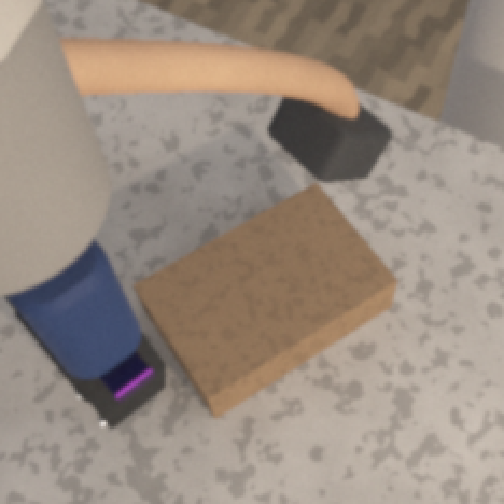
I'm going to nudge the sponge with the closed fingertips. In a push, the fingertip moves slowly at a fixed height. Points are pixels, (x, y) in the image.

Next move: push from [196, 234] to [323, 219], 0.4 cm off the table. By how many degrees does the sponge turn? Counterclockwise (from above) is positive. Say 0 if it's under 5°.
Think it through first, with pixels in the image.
In the image, it goes mostly right.
The center of mass is at [267, 296]. Projected to the push's height, it's at [268, 305].
The push's line passes above the center of mass.
Pushing right, above the center of mass, turns it clockwise.
Answer: -14
